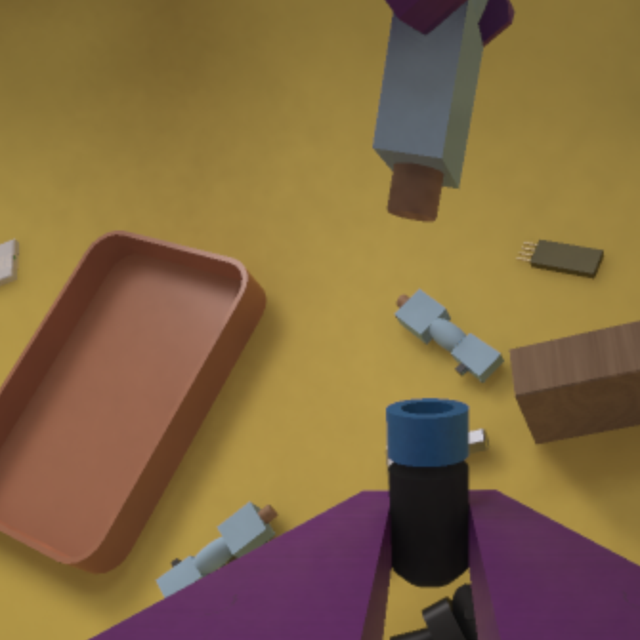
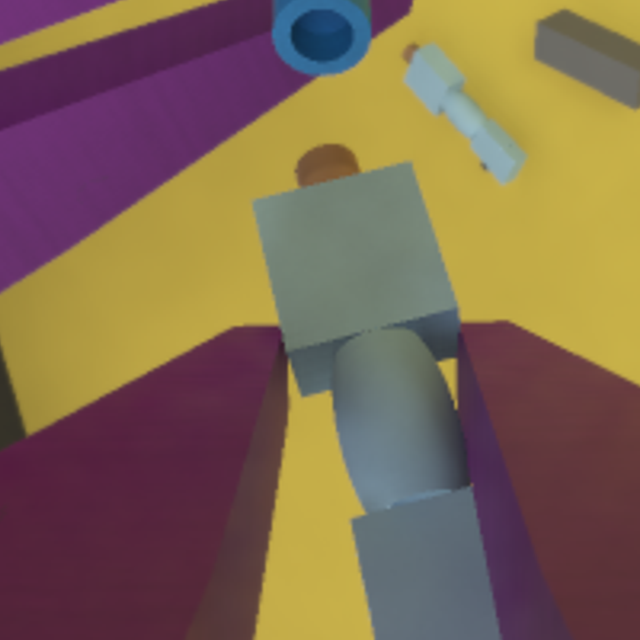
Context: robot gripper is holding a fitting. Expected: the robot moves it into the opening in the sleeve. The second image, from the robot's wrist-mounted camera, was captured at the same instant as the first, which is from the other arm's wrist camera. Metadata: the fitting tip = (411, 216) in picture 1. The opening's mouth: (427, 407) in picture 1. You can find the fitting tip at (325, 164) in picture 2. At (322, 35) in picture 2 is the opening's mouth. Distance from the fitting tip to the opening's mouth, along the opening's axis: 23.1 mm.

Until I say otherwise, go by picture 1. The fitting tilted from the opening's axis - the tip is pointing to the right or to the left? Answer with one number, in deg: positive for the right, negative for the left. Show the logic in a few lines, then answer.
Tip at (411, 216)
20 mm back along its center line: (441, 34)
If it were straight, that would be at (406, 22)
The difference has a component of 34.3 px to the right
At about 8.96 px/mm, that's 34.3 / 8.96 = 3.8 mm
Its rear end leans asin(3.8 / 20) = 11° that way, so its tip points to the left
So: -11
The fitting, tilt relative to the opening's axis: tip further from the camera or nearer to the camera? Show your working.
If it were straight, the fitting would be seen about 90° from end-on
It's seen about 98° from end-on
Its rear end leans 98 - 90 = 8° further from the camera, so its tip points nearer to the camera
So: Nearer
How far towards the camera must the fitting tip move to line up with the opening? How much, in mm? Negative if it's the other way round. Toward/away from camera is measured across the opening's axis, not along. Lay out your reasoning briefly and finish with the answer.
Picture 1: tip at (411, 216), opening at (427, 407)
Picture 2: tip at (325, 164), opening at (322, 35)
Let g be the gap along the axis, d the offset away from picture 1's camera, and s the offset to the right in picture 1
s ≈ -1.5 mm
In picture 1 it looks 22.7 mm out along the axis: 0.97 g + 0.24 d = 22.7
In picture 2 it looks 0.4 mm across the axis (right is positive): 0.94 d + 0.35 s = 0.4
Solving: g = 23.2 mm, d = 1.0 mm
So: +1.0
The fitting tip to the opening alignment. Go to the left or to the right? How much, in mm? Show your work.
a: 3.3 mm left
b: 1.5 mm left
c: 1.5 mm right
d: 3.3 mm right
Tip at (411, 216), opening at (427, 407)
Gap along the axis ≈ 23.1 mm
Pushed straight in, it lands at (415, 406)
Its miss has a component of 11.5 px to the left
Scale that way ≈ 7.78 px/mm
Offset = 11.5 / 7.78 = 1.5 mm
So: c
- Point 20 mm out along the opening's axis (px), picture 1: (424, 243)
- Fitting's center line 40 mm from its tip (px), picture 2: (431, 545)
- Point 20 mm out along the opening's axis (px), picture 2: (321, 157)
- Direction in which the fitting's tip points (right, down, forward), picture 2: [-0.24, -0.80, 0.54]
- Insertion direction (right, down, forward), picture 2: [-0.05, -0.74, 0.67]
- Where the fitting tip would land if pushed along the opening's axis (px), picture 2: (325, 22)
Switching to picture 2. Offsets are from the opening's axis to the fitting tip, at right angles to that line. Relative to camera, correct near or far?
Far
